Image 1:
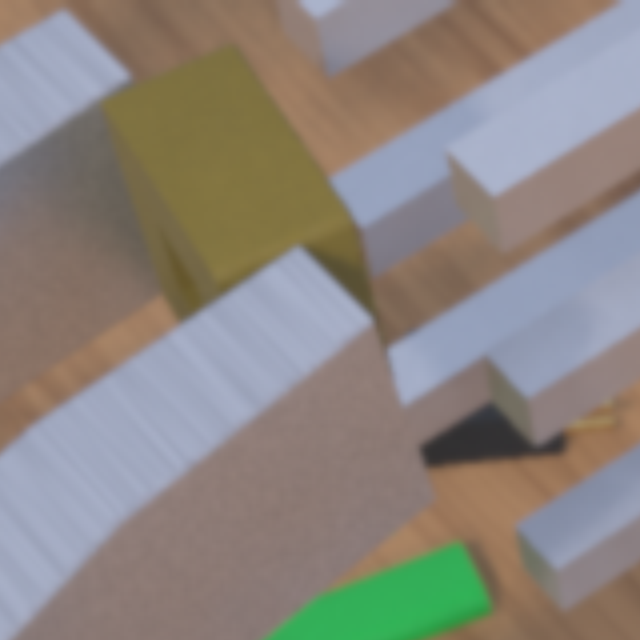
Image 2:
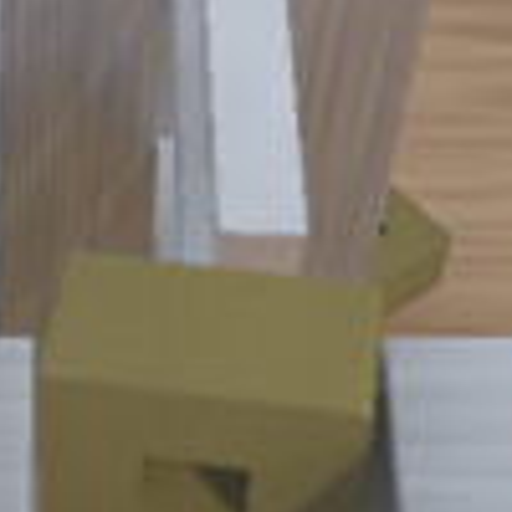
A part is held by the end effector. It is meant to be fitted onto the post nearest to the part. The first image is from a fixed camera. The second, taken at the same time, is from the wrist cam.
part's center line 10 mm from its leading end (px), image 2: (196, 480)
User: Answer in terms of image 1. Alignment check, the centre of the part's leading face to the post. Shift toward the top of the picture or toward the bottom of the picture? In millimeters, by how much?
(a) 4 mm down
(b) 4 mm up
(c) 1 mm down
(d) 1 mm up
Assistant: a
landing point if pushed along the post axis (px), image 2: (208, 244)
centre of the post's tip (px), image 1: (474, 201)
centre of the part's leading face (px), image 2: (214, 366)
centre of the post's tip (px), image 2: (258, 261)
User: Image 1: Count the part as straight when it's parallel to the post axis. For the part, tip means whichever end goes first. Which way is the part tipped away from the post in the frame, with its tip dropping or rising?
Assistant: dropping
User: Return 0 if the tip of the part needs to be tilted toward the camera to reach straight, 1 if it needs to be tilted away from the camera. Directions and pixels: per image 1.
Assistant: 1
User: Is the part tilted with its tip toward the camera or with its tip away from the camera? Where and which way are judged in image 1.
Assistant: It's tilted 6° with its tip toward the camera.
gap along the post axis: 12 mm
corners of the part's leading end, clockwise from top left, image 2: (59, 245), (385, 282), (353, 475), (64, 439)
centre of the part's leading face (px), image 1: (319, 230)
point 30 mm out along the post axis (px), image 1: (152, 399)
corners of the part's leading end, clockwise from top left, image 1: (231, 36), (355, 215), (404, 417), (288, 242)
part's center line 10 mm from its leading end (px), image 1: (201, 282)
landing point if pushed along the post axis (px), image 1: (442, 155)
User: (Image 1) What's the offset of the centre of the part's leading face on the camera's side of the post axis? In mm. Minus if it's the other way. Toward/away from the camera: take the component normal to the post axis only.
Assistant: -1
